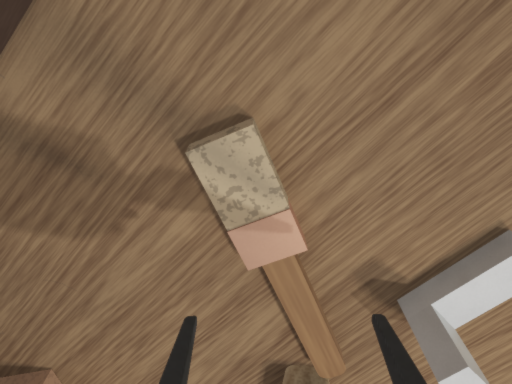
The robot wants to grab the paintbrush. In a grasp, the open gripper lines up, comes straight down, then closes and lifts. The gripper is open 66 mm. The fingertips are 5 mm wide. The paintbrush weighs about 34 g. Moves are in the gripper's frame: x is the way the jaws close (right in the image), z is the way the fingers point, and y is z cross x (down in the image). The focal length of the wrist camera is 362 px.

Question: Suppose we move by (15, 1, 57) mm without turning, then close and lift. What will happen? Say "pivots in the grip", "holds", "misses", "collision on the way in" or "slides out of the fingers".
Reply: collision on the way in

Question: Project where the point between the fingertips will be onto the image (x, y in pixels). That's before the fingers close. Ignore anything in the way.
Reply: (304, 237)

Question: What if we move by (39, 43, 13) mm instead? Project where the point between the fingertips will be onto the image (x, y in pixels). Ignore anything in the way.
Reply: (364, 364)

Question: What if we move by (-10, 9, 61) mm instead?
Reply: (257, 244)
